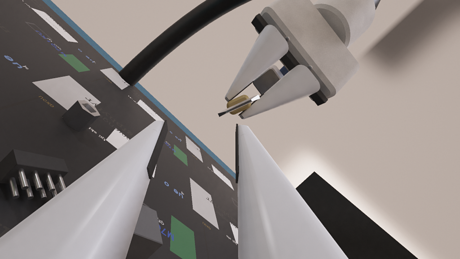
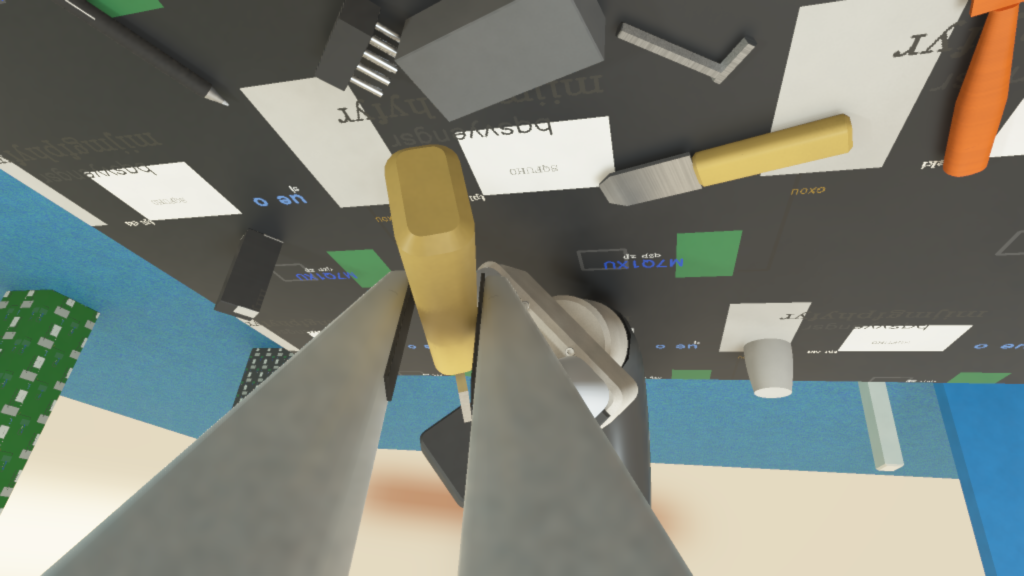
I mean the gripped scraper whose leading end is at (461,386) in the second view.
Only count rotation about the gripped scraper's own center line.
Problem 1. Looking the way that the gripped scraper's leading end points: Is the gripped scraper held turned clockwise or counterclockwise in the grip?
Counterclockwise
